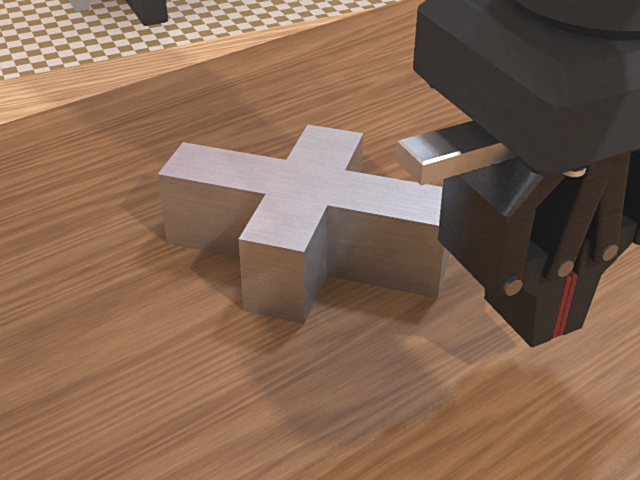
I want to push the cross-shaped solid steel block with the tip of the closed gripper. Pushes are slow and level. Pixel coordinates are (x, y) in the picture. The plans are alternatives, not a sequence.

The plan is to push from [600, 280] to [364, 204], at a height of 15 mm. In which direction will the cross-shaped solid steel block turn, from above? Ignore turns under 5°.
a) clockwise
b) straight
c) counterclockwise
c

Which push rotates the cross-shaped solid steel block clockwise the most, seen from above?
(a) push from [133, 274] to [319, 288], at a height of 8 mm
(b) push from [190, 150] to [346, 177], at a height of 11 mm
(b)

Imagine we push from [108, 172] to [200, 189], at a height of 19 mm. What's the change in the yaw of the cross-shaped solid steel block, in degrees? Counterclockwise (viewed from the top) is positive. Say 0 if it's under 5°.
0
